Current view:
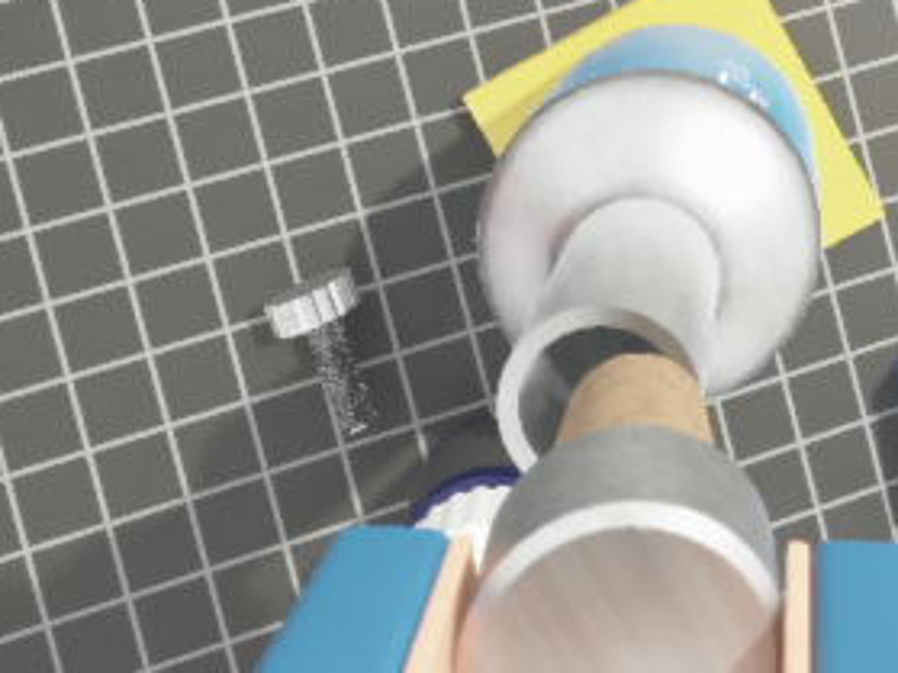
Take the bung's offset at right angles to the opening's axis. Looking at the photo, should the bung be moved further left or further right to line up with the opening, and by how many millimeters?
Further left, 4 mm

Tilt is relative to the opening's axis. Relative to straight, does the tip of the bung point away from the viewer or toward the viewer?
away

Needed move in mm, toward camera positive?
-3 mm

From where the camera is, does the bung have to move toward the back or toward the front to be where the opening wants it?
back

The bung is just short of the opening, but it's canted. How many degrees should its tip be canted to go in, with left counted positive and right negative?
-5°

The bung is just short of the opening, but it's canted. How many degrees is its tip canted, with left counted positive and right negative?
+5°

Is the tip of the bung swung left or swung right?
It's swung left.
